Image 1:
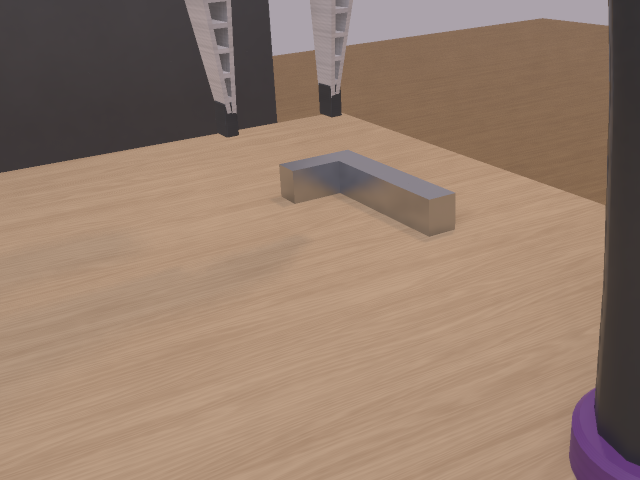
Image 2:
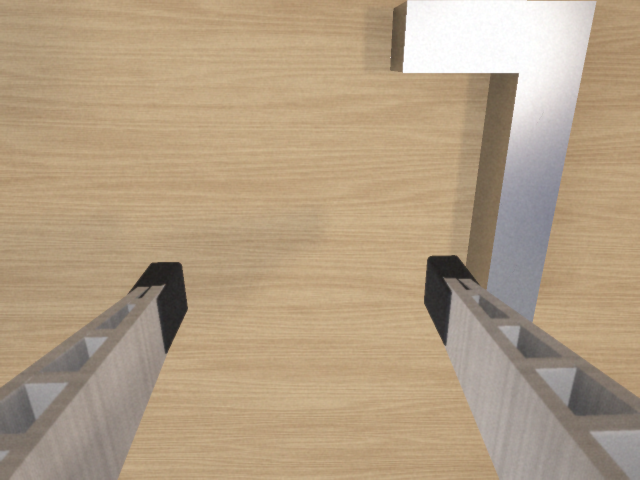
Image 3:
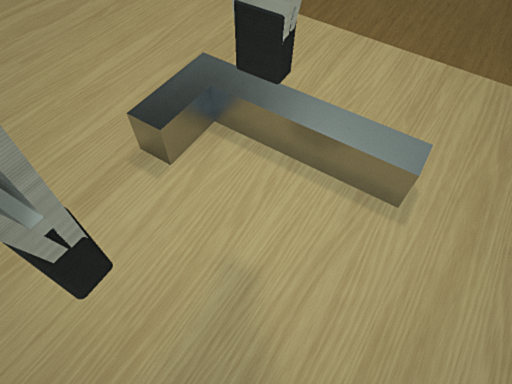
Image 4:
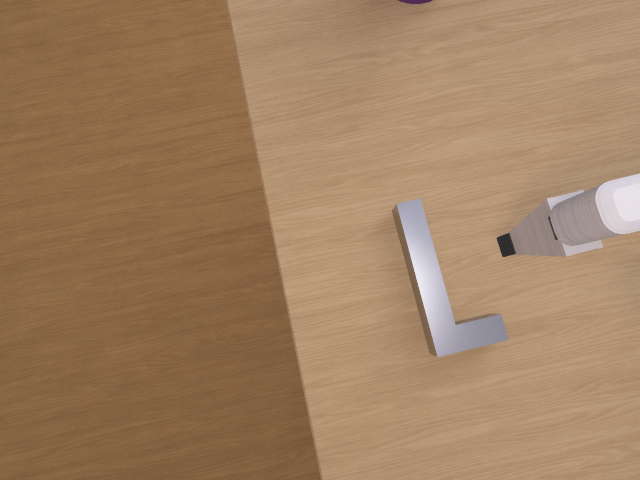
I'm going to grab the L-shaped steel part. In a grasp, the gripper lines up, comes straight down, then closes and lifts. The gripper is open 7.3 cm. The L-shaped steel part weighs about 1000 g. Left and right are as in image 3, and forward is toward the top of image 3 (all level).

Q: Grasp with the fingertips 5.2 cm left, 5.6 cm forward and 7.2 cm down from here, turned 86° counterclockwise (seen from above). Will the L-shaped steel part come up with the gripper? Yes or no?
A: No
